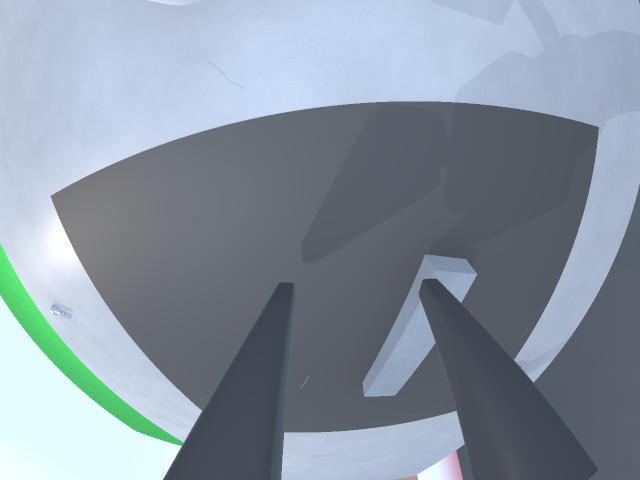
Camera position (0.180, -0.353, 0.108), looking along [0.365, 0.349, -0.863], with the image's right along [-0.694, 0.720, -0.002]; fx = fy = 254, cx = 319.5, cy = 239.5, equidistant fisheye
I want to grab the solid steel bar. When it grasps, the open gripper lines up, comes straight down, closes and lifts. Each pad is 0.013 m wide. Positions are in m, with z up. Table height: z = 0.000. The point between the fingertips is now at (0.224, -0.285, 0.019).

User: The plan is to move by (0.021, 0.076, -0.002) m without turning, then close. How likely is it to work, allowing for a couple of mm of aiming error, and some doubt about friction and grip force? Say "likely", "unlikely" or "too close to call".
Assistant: unlikely
